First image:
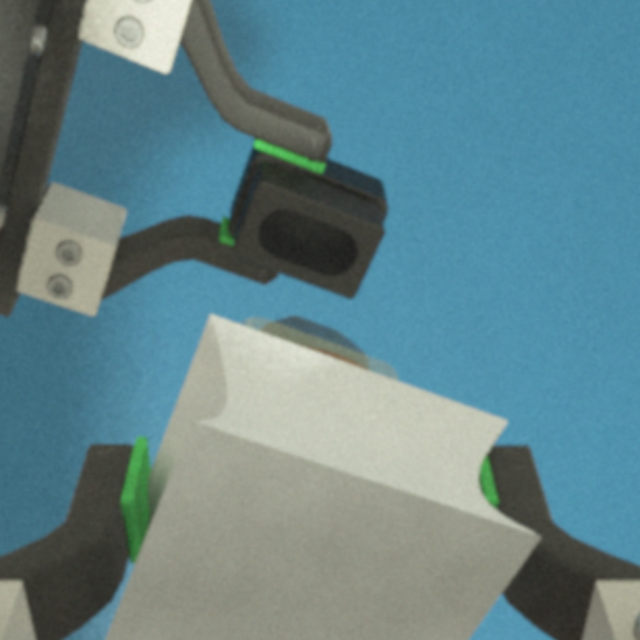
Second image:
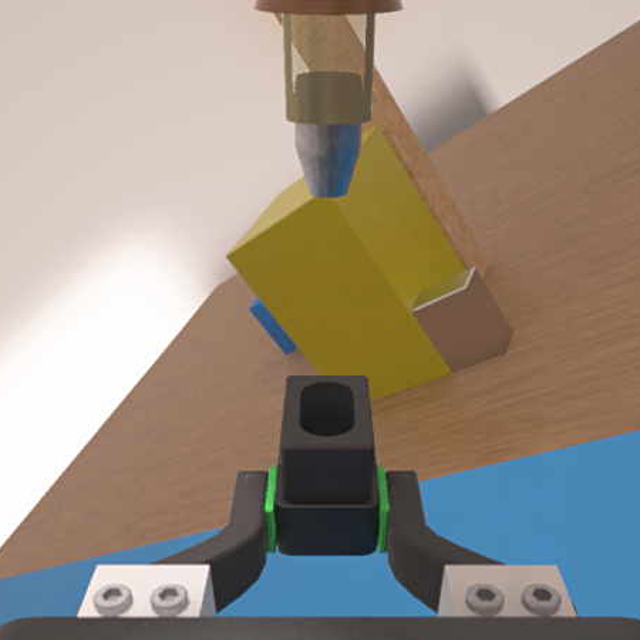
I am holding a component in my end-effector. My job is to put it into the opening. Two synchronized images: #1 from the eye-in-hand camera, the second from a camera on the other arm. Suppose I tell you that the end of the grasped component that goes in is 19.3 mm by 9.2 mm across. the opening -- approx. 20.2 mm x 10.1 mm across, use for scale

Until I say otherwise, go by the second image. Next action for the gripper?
It's lined up and straight, so slide it straight in.
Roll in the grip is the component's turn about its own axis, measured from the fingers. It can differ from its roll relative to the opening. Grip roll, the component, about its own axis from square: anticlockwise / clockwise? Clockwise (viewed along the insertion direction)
clockwise
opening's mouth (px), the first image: [308, 243]
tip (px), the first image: [311, 337]
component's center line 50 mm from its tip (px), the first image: [312, 526]
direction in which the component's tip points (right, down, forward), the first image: [0.00, -0.61, 0.79]
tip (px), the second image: [328, 187]
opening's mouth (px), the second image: [327, 407]
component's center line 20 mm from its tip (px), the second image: [328, 25]
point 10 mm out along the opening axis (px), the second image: [327, 357]
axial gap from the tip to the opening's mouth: 38 mm
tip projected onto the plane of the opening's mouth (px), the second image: [328, 406]
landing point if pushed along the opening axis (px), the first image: [309, 244]
